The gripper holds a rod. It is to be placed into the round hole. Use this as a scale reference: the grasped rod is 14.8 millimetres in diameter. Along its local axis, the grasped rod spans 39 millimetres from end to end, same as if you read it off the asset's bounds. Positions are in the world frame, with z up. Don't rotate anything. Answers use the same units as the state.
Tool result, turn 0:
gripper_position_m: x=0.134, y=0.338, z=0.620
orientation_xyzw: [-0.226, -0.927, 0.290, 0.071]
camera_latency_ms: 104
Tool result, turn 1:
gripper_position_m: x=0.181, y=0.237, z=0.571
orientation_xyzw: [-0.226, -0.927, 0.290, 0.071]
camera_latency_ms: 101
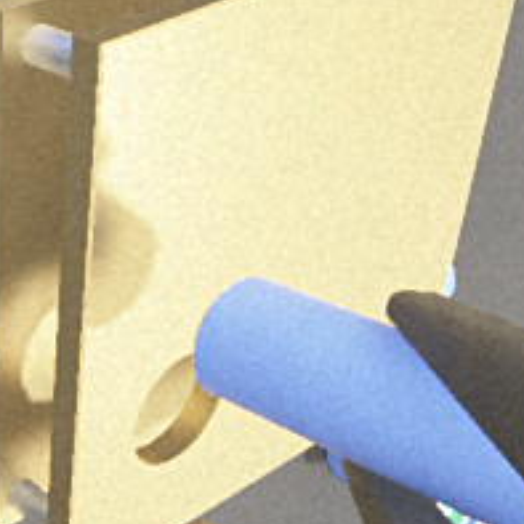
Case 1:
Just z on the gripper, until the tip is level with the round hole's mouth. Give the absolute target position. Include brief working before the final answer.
Now at x=0.181, y=0.237, z=0.571
Move by x=0.000, y=0.000, z=-0.012
x: 0.181 + 0.000 = 0.181
y: 0.237 + 0.000 = 0.237
z: 0.571 - 0.012 = 0.559
=> x=0.181, y=0.237, z=0.559
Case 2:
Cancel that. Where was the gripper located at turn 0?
x=0.134, y=0.338, z=0.620
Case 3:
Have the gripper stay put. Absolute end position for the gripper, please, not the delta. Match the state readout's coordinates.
x=0.181, y=0.237, z=0.571
